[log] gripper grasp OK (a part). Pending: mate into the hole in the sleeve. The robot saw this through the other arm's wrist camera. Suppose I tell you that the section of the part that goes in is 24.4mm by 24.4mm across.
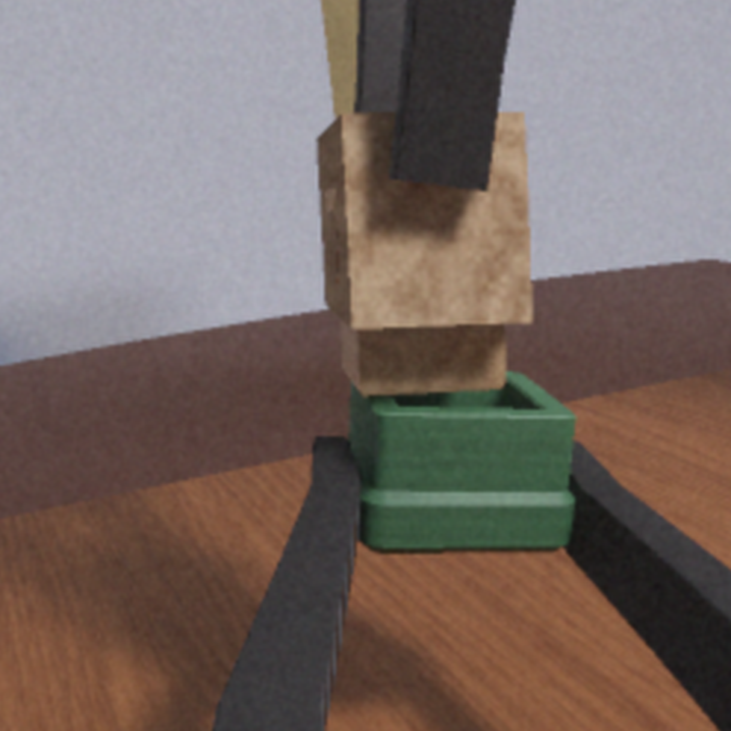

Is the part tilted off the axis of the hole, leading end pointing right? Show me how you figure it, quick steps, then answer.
Leading end at (419, 380)
30 mm back along its center line: (413, 208)
If it were straight, that would be at (427, 208)
The difference has a component of 13.9 px left
At about 5.86 px/mm, that's 13.9 / 5.86 = 2.4 mm
Its tail end leans asin(2.4 / 30) = 5° that way, so its leading end points right
Answer: yes
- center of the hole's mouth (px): (457, 389)
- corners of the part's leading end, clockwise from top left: (346, 373), (467, 368), (500, 389), (362, 395)
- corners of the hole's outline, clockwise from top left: (377, 373), (504, 376), (544, 408), (400, 406)
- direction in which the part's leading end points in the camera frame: [0.06, 0.96, 0.26]
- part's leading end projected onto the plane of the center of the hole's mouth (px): (418, 389)
